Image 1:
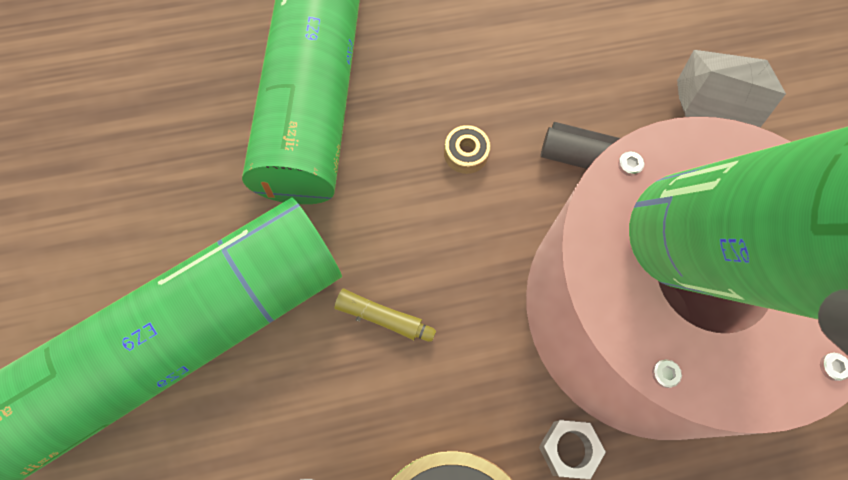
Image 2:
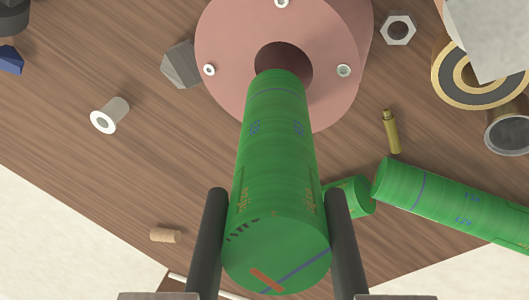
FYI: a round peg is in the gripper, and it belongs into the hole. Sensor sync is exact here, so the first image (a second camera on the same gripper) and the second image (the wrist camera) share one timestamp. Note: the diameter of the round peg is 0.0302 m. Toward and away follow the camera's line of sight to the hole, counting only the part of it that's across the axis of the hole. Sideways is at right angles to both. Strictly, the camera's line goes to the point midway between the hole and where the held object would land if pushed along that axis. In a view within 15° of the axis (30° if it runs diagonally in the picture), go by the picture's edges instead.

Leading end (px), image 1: (687, 230)
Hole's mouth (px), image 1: (715, 274)
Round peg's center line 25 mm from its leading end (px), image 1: (733, 229)
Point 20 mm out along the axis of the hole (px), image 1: (755, 250)
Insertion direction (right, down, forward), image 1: [-0.03, 0.34, 0.94]
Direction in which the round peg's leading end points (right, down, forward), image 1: [0.03, -0.01, 1.00]
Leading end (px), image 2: (276, 96)
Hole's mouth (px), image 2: (283, 70)
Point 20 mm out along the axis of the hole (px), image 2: (270, 91)
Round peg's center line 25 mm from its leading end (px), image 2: (276, 119)
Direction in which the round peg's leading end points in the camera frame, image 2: [0.02, -0.52, 0.85]
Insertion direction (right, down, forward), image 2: [0.32, -0.64, 0.70]
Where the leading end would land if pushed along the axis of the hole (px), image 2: (279, 91)
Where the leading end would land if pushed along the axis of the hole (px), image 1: (679, 237)
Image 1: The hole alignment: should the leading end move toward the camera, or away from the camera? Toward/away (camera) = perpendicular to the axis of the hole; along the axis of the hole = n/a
Away
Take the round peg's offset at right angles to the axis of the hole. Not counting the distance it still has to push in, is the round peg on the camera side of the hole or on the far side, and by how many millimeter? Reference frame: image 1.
On the camera side, 1.0 mm.
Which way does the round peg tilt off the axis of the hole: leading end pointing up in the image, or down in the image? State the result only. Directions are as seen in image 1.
Up
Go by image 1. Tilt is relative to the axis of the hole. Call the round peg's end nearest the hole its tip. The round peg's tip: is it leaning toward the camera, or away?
away
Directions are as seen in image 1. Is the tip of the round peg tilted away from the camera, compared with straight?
Yes
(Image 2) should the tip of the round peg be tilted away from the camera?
no
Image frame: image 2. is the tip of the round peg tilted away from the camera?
yes
